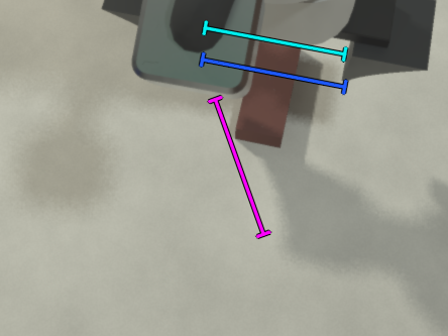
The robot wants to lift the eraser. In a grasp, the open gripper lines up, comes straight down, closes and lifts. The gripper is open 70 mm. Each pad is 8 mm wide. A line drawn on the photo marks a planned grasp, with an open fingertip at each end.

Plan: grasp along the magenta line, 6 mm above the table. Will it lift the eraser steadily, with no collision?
No.
